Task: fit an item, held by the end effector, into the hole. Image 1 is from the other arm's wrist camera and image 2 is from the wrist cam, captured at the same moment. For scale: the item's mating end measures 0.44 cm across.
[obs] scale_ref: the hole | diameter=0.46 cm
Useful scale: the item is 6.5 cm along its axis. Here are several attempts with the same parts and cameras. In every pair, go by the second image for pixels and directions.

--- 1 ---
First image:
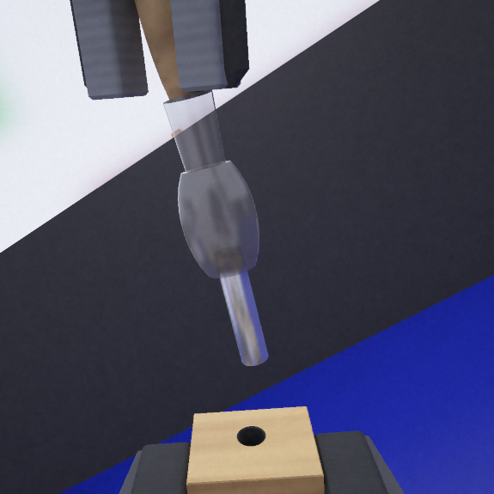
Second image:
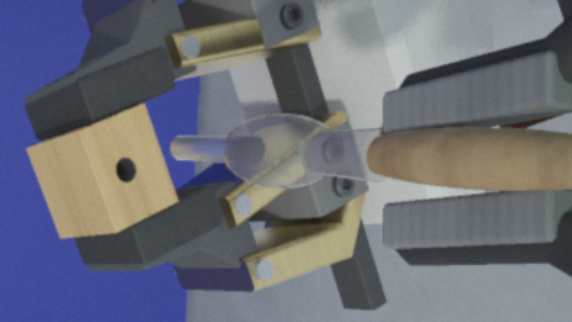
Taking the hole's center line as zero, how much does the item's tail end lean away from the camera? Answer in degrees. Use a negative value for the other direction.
-3

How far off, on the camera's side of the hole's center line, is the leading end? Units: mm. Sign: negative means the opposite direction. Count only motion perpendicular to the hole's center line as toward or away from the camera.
-0.8

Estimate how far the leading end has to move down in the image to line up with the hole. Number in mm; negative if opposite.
1.8

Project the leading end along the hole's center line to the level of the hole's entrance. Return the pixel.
[127, 160]

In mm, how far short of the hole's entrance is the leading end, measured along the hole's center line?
15.8 mm

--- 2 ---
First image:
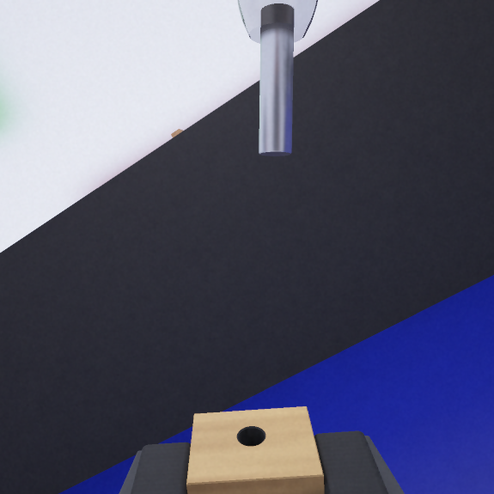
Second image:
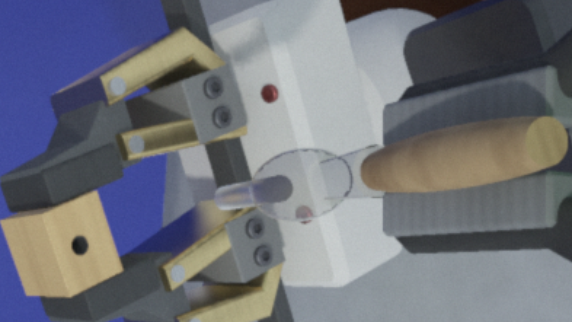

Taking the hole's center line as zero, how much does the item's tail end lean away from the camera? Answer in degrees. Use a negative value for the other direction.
-16

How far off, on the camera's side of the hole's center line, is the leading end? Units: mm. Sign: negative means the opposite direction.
-0.9

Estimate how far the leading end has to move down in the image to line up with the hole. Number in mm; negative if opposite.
6.6

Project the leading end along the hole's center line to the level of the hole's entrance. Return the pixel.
[80, 217]

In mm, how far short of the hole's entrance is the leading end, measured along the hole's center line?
47.8 mm

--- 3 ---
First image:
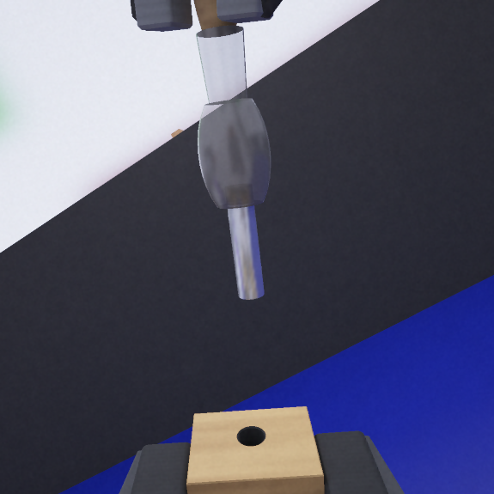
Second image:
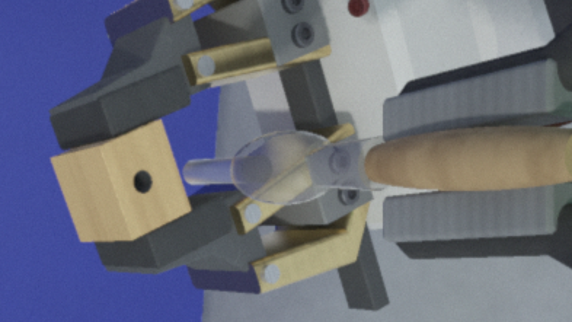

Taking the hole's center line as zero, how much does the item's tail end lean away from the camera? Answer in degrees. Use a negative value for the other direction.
-4

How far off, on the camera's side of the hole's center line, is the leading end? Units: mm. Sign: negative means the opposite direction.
6.1

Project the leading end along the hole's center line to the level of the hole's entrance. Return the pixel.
[118, 183]

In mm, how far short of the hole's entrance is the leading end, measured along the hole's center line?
23.8 mm

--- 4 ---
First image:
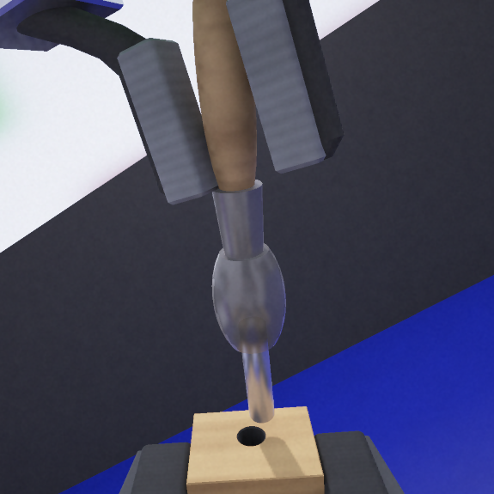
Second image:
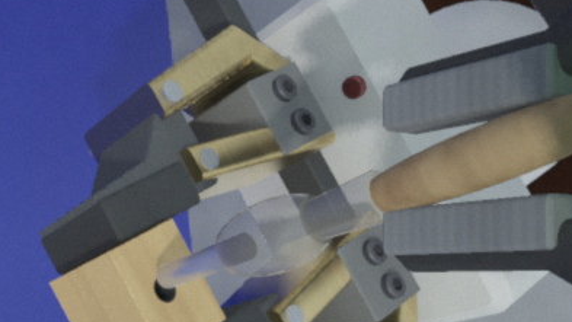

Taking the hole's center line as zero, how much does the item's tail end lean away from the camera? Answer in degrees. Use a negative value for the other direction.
5

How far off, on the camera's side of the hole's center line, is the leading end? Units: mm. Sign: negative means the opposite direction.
1.6

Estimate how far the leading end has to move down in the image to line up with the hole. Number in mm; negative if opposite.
2.0

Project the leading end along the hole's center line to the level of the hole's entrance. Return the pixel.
[154, 281]

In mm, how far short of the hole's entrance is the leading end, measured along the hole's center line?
3.2 mm

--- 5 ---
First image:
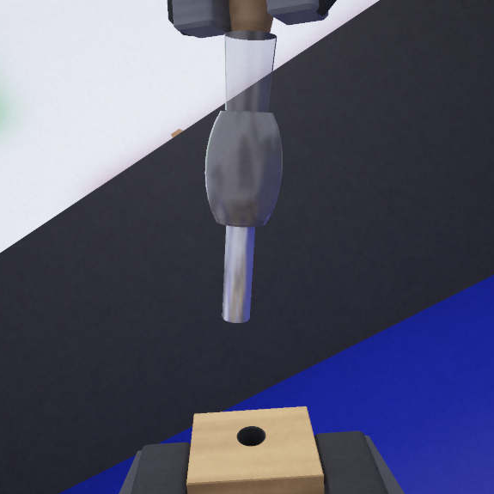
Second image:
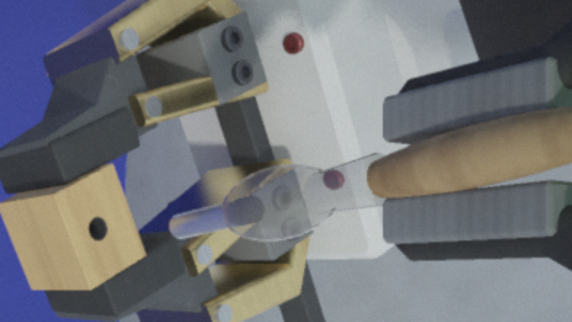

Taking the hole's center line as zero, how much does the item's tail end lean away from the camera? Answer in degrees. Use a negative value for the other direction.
-6

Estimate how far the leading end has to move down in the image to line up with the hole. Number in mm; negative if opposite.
-1.1

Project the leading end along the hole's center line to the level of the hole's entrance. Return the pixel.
[98, 234]

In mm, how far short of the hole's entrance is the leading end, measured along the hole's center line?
22.5 mm
